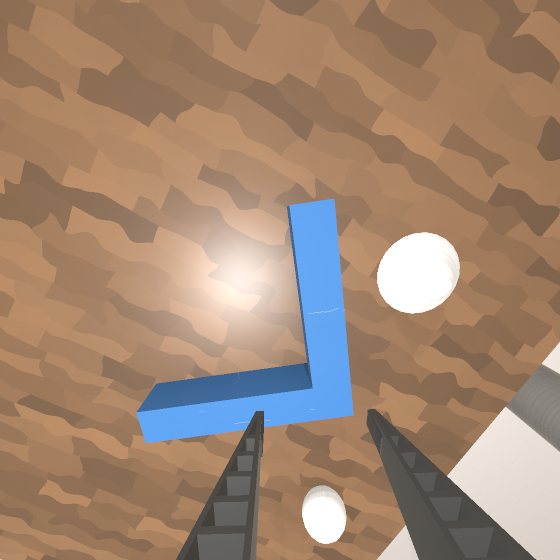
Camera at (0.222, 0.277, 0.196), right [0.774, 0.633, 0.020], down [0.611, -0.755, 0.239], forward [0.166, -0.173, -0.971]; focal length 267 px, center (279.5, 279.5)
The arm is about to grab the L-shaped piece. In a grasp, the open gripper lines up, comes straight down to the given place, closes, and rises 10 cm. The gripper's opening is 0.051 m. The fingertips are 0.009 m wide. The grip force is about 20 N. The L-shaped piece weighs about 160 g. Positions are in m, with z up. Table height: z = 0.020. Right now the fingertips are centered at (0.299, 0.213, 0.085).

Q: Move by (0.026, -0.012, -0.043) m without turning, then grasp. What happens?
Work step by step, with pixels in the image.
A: Open fingertips: (285, 403) and (361, 402)
Their height above the table: 0.022 m
Way in: a finger hits the L-shaped piece at (285, 417).
Answer: A finger hits the L-shaped piece on the way in.

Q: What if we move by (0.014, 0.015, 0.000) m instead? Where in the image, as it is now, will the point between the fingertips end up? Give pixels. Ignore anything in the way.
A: (357, 411)

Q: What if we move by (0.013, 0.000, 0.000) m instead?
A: (335, 431)

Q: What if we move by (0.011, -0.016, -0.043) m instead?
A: (302, 394)

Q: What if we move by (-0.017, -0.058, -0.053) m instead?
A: (232, 404)

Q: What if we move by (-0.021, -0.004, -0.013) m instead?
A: (276, 383)

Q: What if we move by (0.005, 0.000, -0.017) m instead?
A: (317, 399)

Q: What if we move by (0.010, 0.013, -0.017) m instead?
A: (339, 388)

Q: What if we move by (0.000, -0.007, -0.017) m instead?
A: (302, 403)
